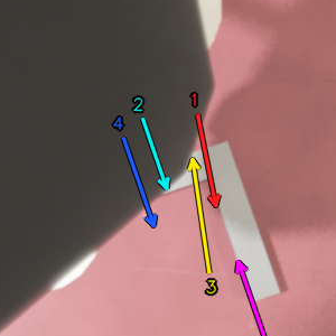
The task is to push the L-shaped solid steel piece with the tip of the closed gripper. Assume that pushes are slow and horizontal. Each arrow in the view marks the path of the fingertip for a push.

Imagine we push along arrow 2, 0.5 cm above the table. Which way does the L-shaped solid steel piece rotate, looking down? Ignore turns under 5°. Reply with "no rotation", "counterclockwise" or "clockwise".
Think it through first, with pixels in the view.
The push goes from [142, 119] to [166, 188].
In the view, it goes mostly down.
The center of mass is at [216, 206].
The push's line passes left of the center of mass.
Pushing down, left of the center of mass, turns it counterclockwise.
Answer: counterclockwise
